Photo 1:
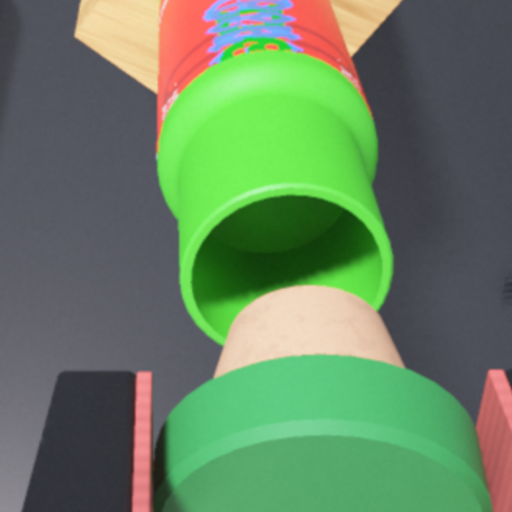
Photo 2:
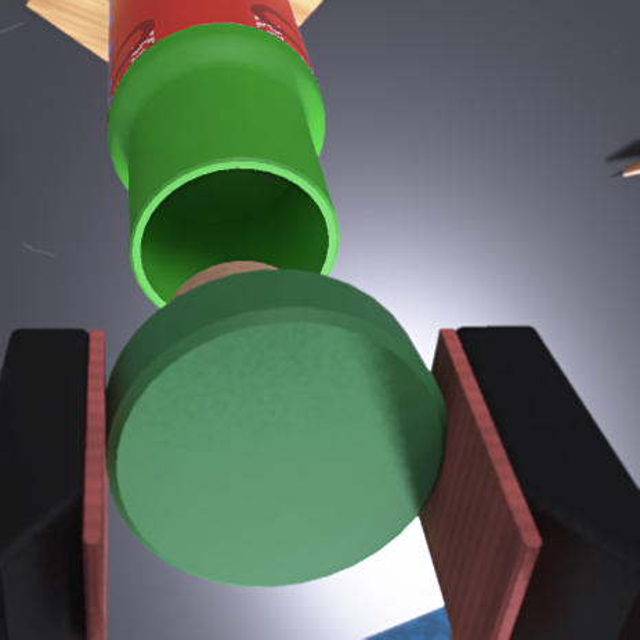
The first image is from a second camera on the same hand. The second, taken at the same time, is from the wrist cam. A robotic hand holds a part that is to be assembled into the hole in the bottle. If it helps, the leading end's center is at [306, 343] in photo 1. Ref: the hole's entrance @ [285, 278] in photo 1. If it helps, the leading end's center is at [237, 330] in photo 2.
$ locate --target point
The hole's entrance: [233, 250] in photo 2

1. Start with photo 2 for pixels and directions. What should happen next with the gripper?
Swing the part's tail end 4° left and 8° farther from the camera, pivoting on its leading end. Shift the part 1.1 mm right and 0.9 mm closer to the camera. Then guide it straight in.
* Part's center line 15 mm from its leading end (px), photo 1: [312, 442]
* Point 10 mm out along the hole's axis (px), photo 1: [293, 322]
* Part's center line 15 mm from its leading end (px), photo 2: [257, 397]
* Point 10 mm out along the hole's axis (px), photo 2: [240, 294]
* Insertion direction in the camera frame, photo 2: [0.05, -0.60, 0.80]
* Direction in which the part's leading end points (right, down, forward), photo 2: [0.01, -0.46, 0.89]
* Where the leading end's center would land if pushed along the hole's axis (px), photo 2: [226, 256]
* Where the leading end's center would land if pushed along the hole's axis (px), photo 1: [293, 271]
